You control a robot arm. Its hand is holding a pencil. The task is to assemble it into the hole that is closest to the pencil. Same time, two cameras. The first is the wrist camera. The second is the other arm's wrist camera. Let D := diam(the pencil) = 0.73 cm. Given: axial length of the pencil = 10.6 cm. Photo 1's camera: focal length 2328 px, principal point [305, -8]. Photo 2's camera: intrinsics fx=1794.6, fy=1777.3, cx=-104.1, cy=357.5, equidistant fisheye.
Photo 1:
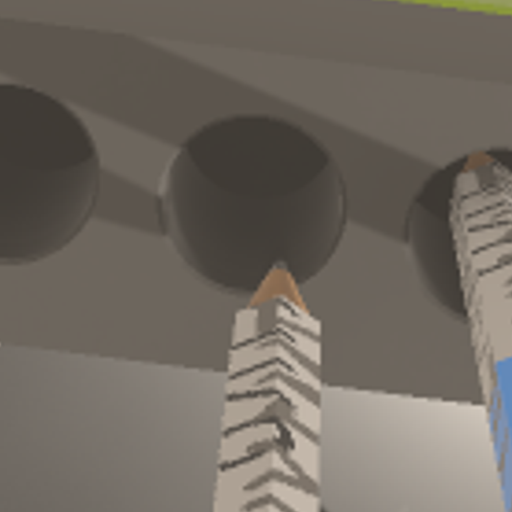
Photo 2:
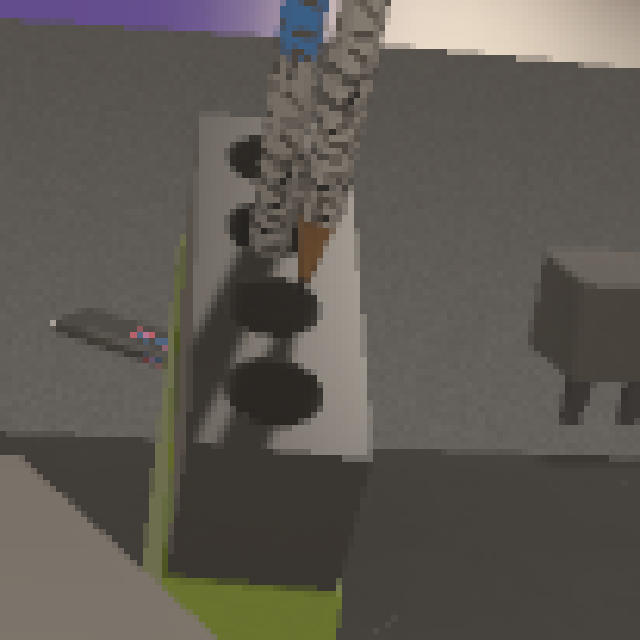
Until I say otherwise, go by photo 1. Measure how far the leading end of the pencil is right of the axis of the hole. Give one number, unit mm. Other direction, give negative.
2.6
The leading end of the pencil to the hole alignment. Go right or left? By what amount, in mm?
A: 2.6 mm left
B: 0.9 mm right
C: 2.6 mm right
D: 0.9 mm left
A
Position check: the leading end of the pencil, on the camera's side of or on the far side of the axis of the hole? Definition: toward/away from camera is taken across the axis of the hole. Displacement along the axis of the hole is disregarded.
Far side
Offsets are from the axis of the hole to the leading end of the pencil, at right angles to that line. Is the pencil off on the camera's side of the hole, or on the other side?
the other side
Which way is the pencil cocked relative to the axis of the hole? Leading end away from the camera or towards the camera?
Towards
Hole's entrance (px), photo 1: [252, 205]
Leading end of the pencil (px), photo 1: [279, 264]
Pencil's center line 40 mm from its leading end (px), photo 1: [267, 472]
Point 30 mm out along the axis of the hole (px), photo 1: [239, 327]
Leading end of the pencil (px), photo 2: [300, 296]
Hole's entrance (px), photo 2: [272, 305]
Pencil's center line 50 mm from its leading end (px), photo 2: [358, 32]
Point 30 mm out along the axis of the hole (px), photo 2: [297, 152]
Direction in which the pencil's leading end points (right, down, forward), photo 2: [-0.03, 0.74, 0.67]
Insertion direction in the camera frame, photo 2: [0.01, 0.74, 0.67]
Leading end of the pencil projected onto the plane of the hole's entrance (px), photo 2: [300, 297]
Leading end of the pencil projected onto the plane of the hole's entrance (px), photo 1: [279, 263]
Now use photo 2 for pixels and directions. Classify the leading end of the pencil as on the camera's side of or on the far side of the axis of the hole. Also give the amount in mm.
Far side, 3.4 mm
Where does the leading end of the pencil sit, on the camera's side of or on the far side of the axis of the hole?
Far side
